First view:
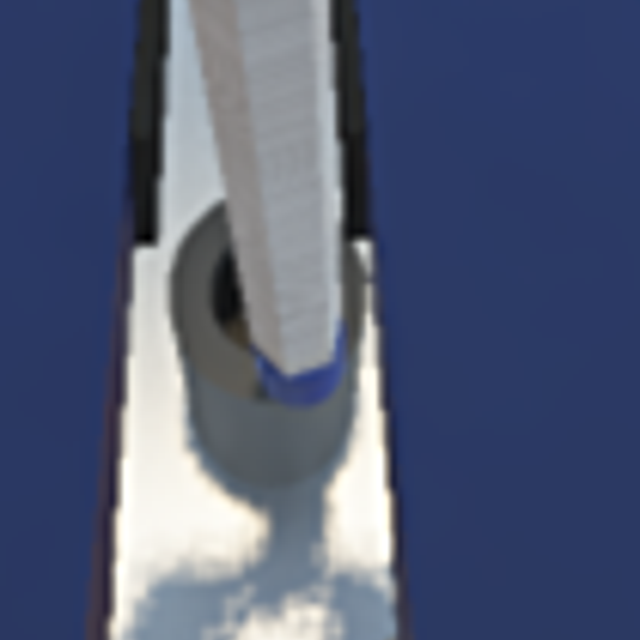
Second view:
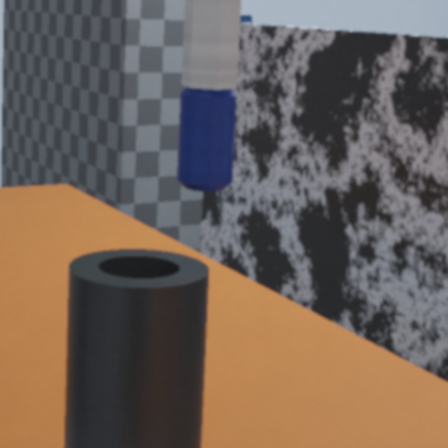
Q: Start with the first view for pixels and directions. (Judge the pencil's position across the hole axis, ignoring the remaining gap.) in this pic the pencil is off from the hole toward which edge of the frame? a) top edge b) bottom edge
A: b
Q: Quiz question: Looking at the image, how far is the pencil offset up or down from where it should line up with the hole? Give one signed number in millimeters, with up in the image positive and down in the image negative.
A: -8 mm
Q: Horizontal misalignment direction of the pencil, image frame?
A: right
